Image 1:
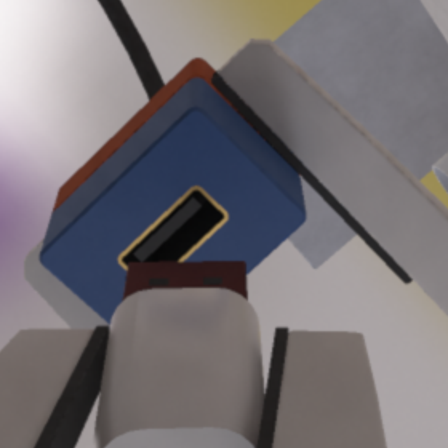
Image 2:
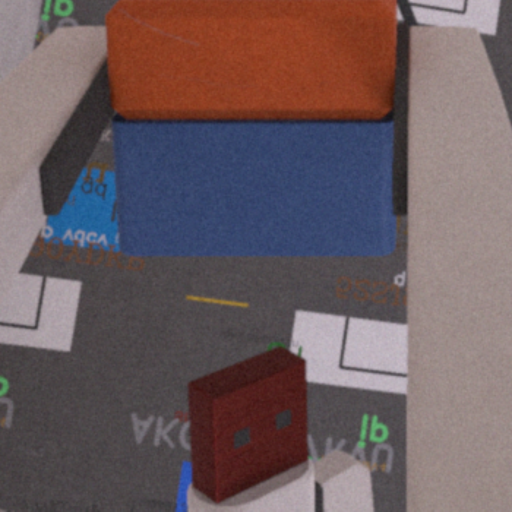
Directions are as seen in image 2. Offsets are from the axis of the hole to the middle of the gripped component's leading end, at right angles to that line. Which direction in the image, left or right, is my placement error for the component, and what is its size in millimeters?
Left, 2.3 mm
